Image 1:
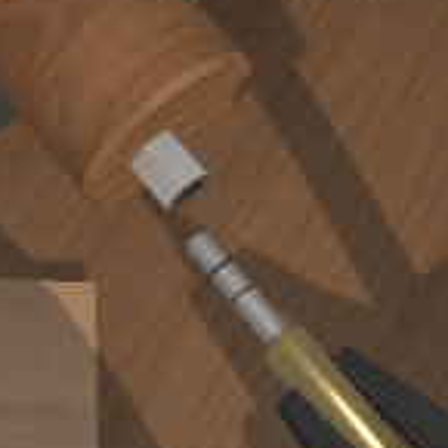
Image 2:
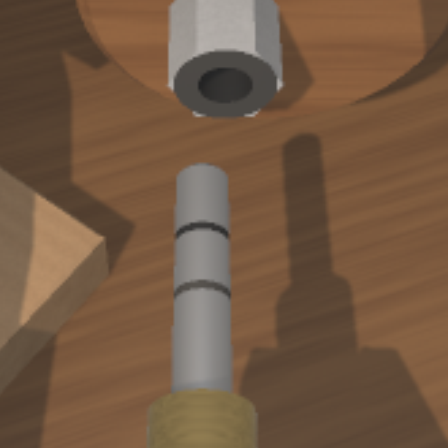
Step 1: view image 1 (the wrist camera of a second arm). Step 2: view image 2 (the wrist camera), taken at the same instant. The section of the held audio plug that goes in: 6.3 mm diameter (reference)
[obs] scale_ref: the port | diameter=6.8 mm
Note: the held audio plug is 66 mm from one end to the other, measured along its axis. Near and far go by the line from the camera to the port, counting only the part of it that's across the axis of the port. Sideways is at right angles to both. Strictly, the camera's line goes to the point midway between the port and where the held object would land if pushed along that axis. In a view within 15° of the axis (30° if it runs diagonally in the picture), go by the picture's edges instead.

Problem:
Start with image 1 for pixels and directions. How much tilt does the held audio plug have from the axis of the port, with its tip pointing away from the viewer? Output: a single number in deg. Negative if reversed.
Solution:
0
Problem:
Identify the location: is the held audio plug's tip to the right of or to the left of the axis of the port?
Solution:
Left
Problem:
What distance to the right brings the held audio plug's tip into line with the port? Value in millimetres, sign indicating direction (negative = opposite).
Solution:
5.9
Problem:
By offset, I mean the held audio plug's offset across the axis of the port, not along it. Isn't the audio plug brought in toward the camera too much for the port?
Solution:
No
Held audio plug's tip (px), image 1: x=194, y=236
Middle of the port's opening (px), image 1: x=189, y=192
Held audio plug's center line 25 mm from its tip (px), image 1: x=266, y=322
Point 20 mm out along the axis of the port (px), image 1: x=247, y=259
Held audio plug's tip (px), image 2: x=202, y=173
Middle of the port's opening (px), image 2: x=225, y=85
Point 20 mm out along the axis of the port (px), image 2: x=227, y=225
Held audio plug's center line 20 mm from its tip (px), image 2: x=202, y=324
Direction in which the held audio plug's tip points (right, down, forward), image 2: [-0.01, -0.68, 0.73]
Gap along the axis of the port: 7.1 mm
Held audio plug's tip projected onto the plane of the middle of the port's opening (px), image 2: x=202, y=128
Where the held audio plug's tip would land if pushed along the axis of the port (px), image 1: x=174, y=213
